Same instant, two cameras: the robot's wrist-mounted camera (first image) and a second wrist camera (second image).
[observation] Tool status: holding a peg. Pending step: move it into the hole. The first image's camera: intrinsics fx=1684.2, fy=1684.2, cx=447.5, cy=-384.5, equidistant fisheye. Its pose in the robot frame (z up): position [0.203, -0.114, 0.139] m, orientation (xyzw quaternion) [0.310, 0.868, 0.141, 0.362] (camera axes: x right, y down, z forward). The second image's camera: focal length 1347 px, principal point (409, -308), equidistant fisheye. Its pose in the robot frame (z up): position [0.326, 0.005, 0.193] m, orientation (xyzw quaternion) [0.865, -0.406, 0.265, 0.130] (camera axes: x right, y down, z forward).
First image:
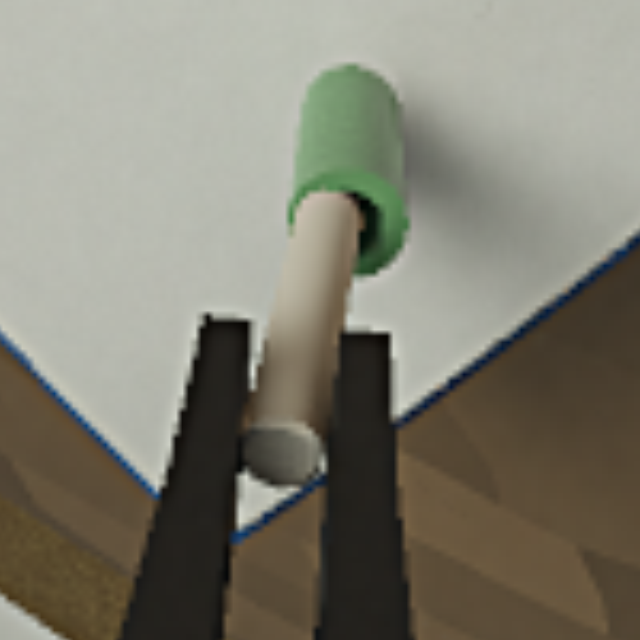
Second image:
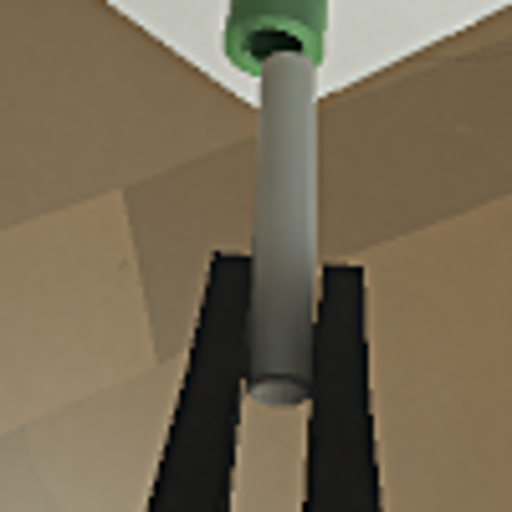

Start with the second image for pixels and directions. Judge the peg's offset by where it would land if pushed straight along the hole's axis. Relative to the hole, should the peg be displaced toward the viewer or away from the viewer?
Toward the viewer
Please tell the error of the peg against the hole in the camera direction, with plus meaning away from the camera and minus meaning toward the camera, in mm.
+1.0 mm
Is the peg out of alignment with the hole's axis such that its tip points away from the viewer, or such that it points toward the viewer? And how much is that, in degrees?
Away, 6°
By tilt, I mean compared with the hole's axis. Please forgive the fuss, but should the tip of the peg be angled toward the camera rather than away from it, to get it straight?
Yes
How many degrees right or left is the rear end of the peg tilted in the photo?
3° right.
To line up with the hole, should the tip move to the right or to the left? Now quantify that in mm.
Left, 1.9 mm
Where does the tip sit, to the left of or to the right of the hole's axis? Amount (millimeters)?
Right, 1.9 mm
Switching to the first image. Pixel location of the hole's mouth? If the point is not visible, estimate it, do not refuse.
(347, 224)
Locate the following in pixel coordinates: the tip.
(328, 217)
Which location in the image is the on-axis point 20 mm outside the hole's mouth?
(345, 306)
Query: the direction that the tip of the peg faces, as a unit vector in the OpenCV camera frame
[0.02, -0.07, 1.00]
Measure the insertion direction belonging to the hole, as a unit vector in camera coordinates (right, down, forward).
[-0.05, 0.01, 1.00]
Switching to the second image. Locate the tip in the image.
(288, 67)
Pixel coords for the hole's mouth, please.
(273, 49)
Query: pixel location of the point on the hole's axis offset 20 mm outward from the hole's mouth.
(255, 201)
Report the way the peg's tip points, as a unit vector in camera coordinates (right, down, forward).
[-0.04, -0.51, 0.86]
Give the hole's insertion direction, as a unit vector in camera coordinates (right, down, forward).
[0.02, -0.58, 0.81]
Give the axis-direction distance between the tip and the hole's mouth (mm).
1.5 mm
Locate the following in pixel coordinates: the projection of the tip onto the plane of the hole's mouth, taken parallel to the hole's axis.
(289, 57)
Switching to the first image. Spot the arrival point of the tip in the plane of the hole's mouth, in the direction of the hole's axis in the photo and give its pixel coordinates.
(328, 212)
